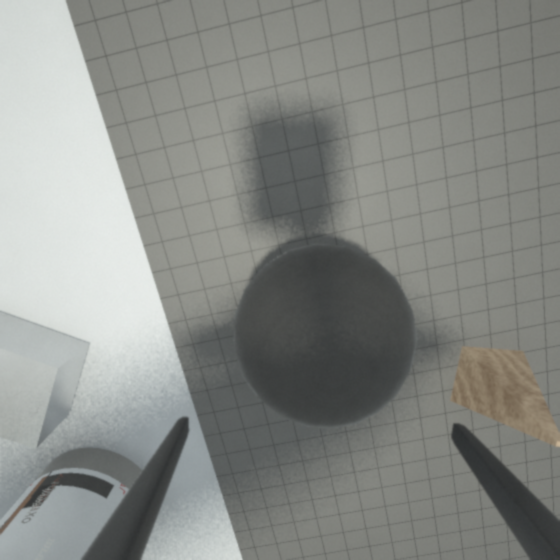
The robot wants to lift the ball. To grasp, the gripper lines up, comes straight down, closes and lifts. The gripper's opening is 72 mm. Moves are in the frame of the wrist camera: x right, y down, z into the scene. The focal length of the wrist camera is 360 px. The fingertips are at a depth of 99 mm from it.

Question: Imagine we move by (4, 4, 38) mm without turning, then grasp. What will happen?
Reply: It slips out as the fingers close.

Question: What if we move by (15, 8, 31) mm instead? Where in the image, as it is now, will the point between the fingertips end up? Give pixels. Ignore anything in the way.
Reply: (351, 413)

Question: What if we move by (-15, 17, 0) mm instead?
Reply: (264, 489)

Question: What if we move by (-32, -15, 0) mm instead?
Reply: (202, 372)

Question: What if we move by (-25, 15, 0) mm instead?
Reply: (227, 483)

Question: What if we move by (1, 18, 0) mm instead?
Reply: (323, 494)

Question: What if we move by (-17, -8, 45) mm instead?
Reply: (264, 362)

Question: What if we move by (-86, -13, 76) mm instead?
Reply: (126, 336)
